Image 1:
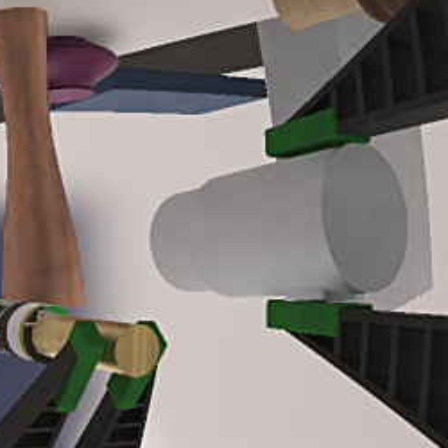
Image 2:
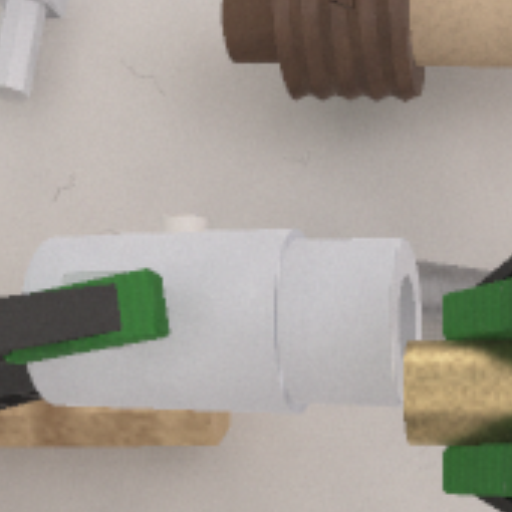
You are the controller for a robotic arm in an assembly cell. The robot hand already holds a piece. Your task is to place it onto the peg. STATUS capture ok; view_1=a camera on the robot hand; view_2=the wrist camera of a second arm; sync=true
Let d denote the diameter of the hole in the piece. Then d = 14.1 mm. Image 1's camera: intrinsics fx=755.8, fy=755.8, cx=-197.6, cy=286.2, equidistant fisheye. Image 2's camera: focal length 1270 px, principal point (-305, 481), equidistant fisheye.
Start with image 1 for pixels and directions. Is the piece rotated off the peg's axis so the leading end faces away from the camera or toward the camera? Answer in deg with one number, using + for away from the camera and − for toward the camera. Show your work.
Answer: If it were straight, the piece would be seen about 36° from end-on
It's seen about 38° from end-on
Its rear end leans 38 - 36 = 2° away from the camera, so its leading end points toward the camera
=> -2
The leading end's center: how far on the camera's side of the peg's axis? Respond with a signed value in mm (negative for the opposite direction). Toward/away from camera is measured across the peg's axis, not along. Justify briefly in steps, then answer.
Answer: Image 1: leading end at (188, 242), peg at (137, 350)
Image 2: leading end at (407, 323), peg at (409, 392)
Let g be the gap along the axis, d the offset away from image 1's camera, and s the offset downward in image 1
s ≈ -27.3 mm
In image 1 it looks 8.3 mm out along the axis: 0.54 g + 0.84 d + 0.11 s = 8.3
In image 2 it looks 0.1 mm out along the axis: 0.99 g - 0.01 d + 0.13 s = 0.1
Solving: g = 3.8 mm, d = 11.0 mm
=> -11.0
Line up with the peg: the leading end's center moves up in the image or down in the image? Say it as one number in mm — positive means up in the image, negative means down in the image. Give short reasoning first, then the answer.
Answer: Leading end at (188, 242), peg at (137, 350)
Gap along the axis ≈ 3.9 mm
Pushed straight on, it lands at (179, 242)
Its miss has a component of 110.6 px up in the image
Scale that way ≈ 4.05 px/mm
Offset = 110.6 / 4.05 = 27.3 mm
=> -27.3
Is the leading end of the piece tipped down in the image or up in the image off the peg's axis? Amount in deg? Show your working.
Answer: Leading end at (188, 242)
50 mm back along its center line: (335, 221)
If it were straight, that would be at (330, 233)
The difference has a component of 13.3 px up in the image
At about 5.2 px/mm, that's 13.3 / 5.2 = 2.6 mm
Its rear end leans asin(2.6 / 50) = 3° that way, so its leading end points down in the image
=> down, 3°
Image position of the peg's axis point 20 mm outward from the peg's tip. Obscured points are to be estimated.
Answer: (183, 359)
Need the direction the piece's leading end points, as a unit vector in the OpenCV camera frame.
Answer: [-0.15, 0.03, 0.99]
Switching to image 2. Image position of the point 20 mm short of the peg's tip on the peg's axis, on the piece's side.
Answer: (261, 393)
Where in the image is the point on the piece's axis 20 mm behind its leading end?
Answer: (281, 321)
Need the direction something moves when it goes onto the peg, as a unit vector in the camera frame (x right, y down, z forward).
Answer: [0.77, 0.02, -0.64]
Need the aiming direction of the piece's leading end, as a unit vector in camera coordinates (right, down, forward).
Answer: [0.73, 0.06, -0.68]
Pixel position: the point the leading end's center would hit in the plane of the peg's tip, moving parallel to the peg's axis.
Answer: (432, 322)
